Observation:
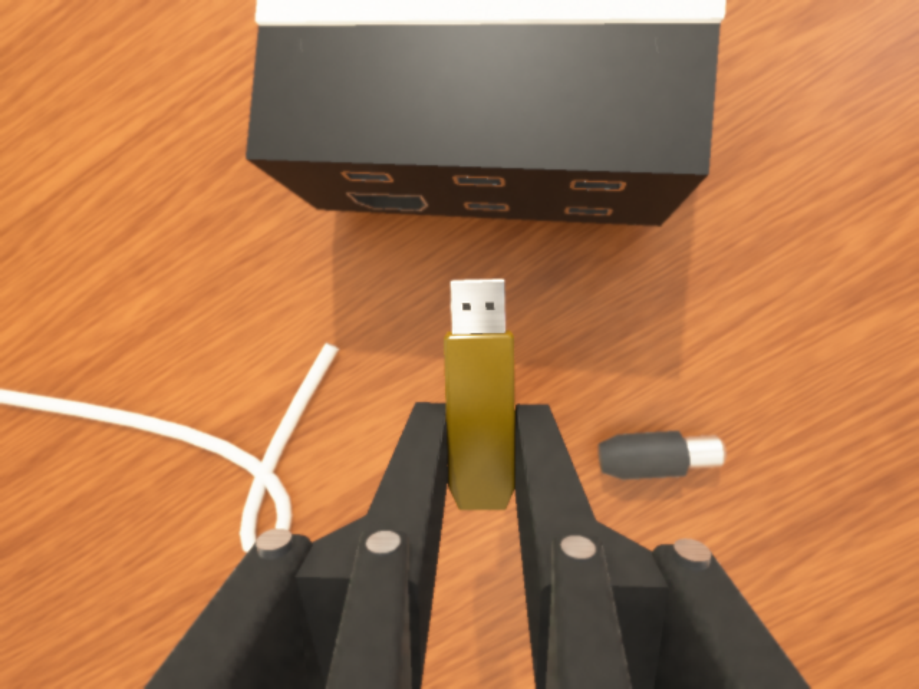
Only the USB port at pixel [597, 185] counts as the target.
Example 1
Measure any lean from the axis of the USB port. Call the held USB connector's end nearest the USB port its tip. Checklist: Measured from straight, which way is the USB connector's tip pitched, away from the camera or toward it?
The tip is pitched 11° toward the camera.
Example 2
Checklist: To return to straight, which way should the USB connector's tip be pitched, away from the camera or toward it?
The tip should be pitched 11° away from the camera.
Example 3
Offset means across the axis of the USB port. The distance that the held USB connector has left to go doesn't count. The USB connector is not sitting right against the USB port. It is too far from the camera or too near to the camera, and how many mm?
Too near to the camera, by 32.0 mm.
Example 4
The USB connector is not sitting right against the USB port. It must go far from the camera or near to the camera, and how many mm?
Far from the camera, by 32.0 mm.
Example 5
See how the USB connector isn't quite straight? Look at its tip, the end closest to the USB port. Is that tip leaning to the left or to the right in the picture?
Left
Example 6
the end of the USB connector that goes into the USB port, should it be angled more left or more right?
right
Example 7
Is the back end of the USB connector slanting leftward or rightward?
It slants rightward.
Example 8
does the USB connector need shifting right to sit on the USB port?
yes
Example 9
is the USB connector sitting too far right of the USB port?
no
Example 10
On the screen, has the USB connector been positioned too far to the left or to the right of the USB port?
It has been positioned too far to the left.
